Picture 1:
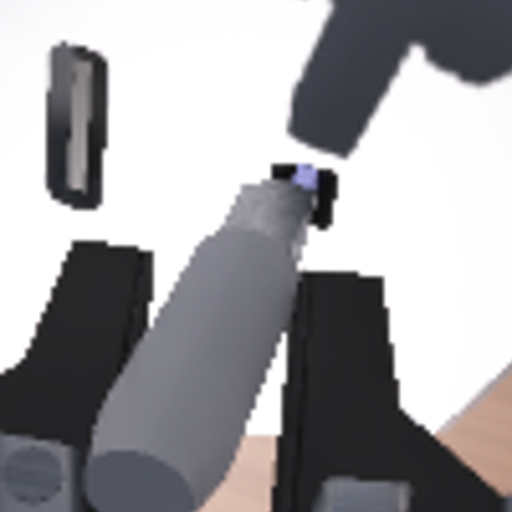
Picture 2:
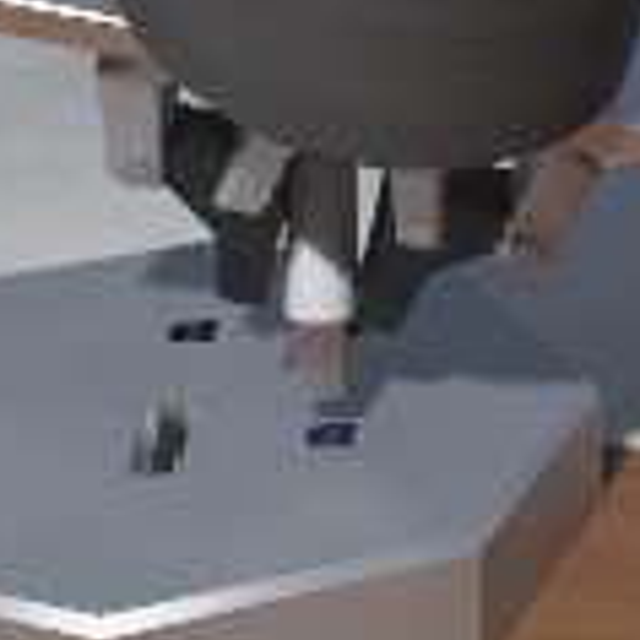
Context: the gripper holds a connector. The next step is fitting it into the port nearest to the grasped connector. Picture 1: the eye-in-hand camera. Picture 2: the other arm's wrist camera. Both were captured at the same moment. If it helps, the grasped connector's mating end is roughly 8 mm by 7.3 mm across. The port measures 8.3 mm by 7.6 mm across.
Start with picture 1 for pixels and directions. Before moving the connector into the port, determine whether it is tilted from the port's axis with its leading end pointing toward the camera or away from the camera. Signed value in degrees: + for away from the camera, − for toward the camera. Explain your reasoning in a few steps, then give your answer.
Leading end at (275, 213)
30 mm back along its center line: (189, 391)
If it were straight, that would be at (170, 418)
The difference has a component of 30.3 px toward the camera
At about 7.9 px/mm, that's 30.3 / 7.9 = 3.8 mm
Its back end leans asin(3.8 / 30) = 7° that way, so its leading end points away from the camera
=> +7
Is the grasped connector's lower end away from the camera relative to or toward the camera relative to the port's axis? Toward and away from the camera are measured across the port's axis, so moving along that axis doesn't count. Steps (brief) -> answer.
Picture 1: leading end at (275, 213), port at (301, 193)
Picture 2: leading end at (321, 390), port at (331, 435)
Let g be the gap along the axis, d the offset away from picture 1's camera, and s the offset to the right in picture 1
s ≈ -1.5 mm
In picture 1 it looks 2.9 mm out along the axis: 0.62 g + 0.79 d + 0.01 s = 2.9
In picture 2 it looks 6.8 mm out along the axis: 0.89 g - 0.43 d - 0.14 s = 6.8
Solving: g = 6.7 mm, d = -1.5 mm
=> Toward
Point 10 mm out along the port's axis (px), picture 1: (274, 249)
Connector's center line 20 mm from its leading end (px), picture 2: (321, 261)
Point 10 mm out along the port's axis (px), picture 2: (327, 375)
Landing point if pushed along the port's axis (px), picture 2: (324, 430)
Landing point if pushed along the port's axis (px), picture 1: (293, 177)
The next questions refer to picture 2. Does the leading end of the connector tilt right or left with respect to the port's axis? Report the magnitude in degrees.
3° left
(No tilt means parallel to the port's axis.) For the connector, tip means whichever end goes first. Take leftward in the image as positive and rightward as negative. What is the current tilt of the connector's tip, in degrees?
3°
